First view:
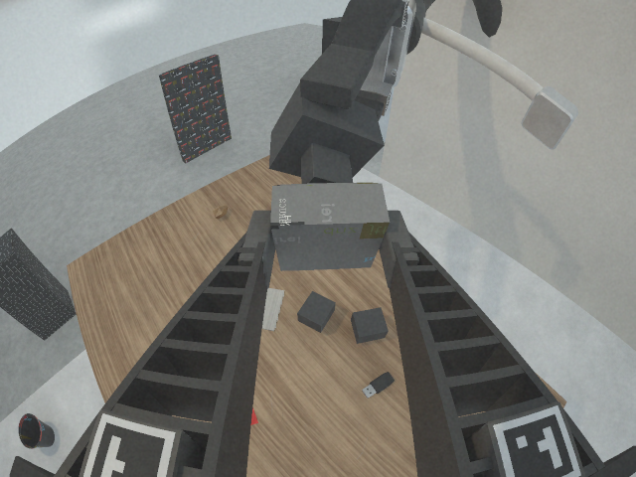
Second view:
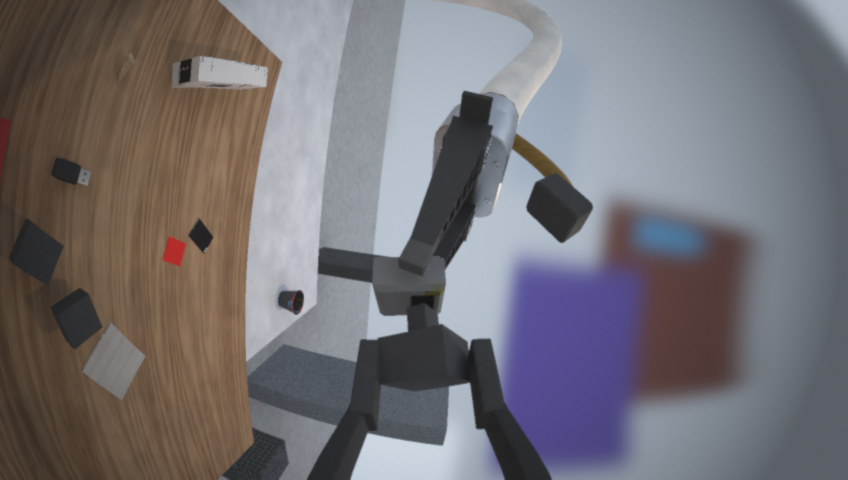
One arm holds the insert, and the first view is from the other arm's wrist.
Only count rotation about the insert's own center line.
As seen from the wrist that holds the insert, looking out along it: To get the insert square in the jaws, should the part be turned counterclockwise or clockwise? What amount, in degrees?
27 degrees clockwise

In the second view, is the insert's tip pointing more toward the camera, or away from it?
Away

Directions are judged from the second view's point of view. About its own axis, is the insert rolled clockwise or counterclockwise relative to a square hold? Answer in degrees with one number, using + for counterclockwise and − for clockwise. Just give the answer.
27
